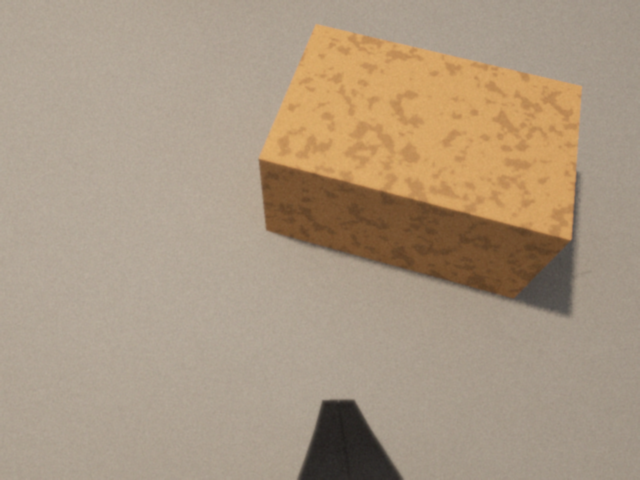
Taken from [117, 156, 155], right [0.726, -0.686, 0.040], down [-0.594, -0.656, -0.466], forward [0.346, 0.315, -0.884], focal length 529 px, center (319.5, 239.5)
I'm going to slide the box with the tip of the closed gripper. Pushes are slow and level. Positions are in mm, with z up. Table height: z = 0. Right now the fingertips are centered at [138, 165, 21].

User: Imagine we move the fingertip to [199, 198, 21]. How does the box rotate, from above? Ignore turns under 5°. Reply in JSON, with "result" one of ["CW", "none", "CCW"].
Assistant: {"result": "none"}

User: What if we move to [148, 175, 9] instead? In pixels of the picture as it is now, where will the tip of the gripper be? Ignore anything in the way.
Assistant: [335, 376]

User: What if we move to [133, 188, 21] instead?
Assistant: [260, 366]

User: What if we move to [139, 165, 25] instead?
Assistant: [339, 416]

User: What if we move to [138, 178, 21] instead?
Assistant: [301, 380]
